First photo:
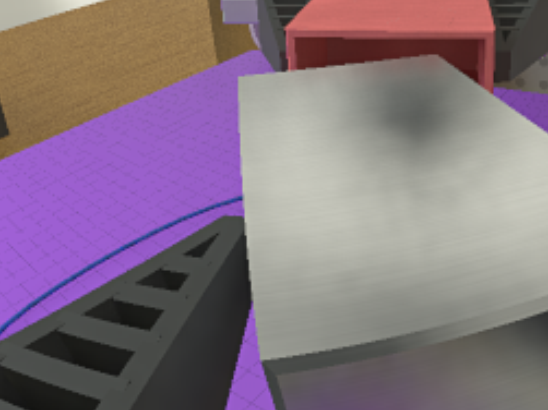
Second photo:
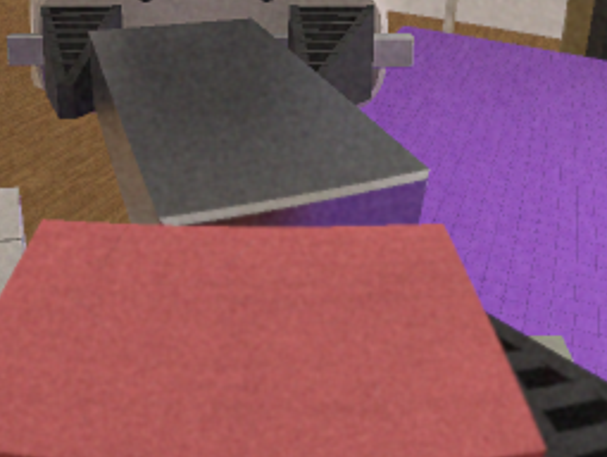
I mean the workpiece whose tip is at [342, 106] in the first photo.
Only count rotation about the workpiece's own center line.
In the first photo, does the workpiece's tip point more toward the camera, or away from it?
away

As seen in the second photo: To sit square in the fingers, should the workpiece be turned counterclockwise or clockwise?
counterclockwise
